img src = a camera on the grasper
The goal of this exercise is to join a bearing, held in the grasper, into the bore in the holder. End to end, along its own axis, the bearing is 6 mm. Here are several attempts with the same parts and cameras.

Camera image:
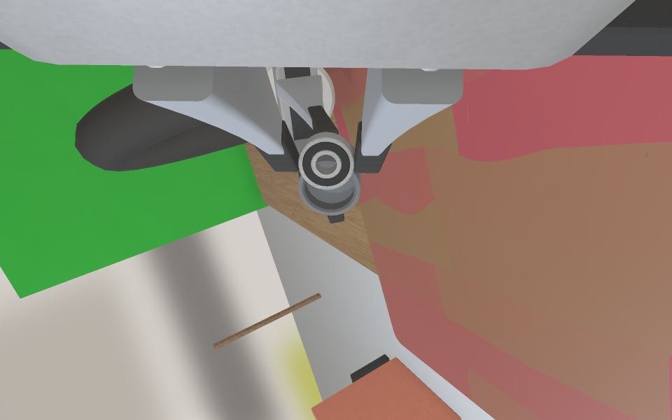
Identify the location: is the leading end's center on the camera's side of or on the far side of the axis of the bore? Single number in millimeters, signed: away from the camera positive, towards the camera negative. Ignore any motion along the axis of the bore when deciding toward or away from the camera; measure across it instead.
-18.0
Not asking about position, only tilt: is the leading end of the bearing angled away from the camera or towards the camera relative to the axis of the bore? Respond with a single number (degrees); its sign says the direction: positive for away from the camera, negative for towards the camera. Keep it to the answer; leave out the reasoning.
4
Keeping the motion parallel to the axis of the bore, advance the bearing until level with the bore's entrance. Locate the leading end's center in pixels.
(329, 150)

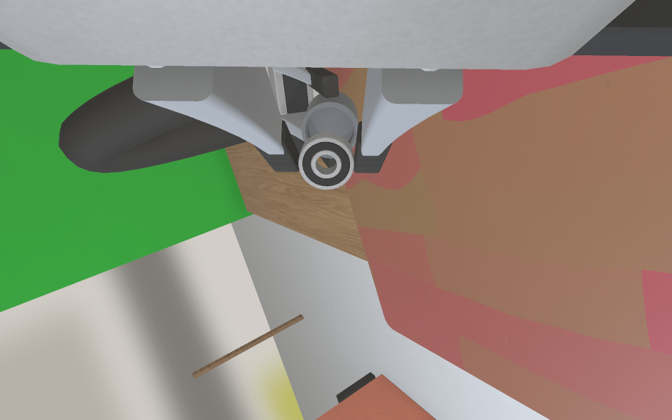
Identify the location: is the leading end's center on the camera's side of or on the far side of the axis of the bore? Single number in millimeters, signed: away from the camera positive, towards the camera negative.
0.0
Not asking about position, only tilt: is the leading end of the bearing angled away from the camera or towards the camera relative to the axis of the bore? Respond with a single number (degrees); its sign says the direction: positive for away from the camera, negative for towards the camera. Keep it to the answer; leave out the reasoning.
0
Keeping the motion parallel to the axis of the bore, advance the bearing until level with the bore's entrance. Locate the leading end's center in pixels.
(330, 131)

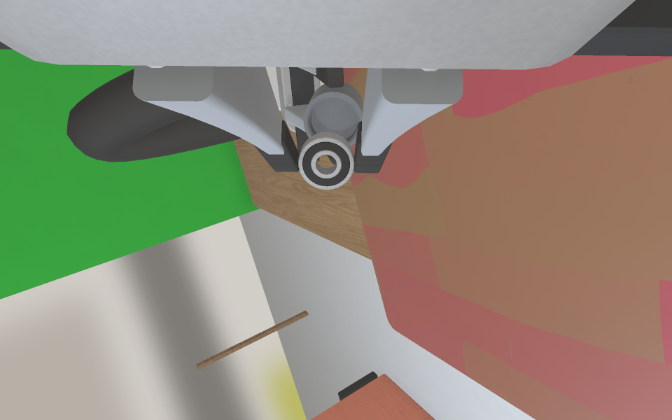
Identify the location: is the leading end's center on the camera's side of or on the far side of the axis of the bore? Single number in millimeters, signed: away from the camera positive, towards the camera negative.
5.4
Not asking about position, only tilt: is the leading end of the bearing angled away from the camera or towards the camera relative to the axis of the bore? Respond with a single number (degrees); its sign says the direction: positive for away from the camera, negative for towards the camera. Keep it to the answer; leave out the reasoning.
1
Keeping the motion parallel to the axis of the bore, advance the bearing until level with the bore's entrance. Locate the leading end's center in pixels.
(332, 134)

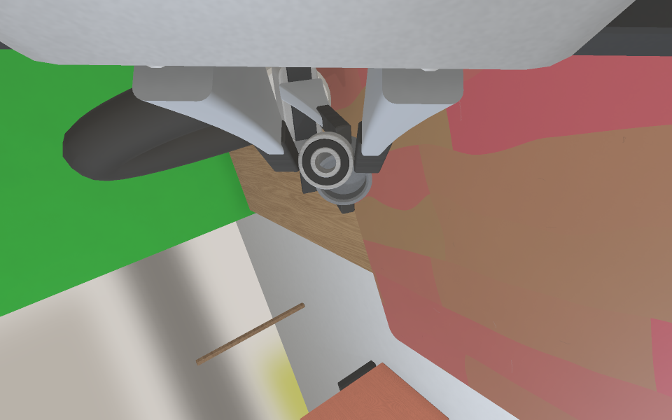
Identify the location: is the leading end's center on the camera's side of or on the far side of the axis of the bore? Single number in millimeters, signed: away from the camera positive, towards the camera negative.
-20.2
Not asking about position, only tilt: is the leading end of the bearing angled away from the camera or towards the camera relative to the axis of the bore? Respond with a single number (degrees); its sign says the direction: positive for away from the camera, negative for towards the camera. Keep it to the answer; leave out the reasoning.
10
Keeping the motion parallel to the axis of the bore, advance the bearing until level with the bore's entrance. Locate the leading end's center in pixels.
(329, 138)

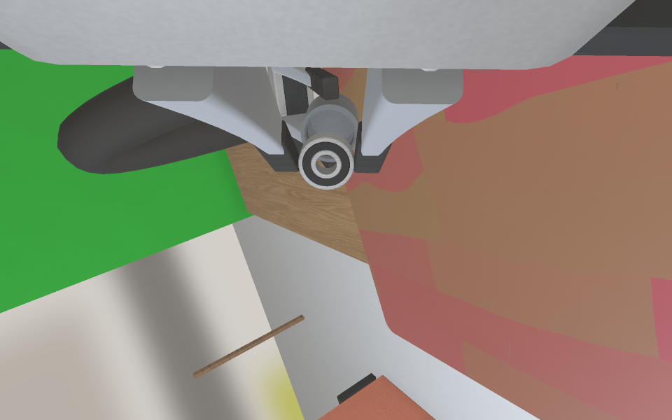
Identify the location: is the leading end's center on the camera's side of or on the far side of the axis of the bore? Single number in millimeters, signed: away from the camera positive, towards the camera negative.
0.2
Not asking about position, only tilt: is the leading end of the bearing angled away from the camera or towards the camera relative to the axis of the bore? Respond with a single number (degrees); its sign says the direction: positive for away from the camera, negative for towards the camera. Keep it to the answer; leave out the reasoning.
0
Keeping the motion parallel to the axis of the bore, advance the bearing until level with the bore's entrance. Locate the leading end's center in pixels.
(330, 134)

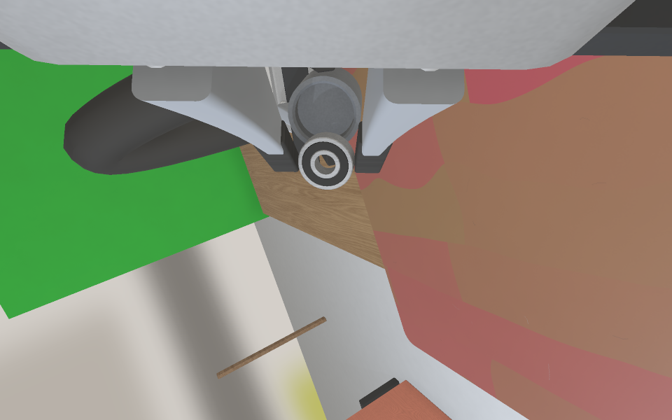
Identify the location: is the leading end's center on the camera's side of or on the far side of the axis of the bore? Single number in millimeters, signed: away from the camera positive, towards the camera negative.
15.5
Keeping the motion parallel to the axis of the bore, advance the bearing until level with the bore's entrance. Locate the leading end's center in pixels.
(328, 157)
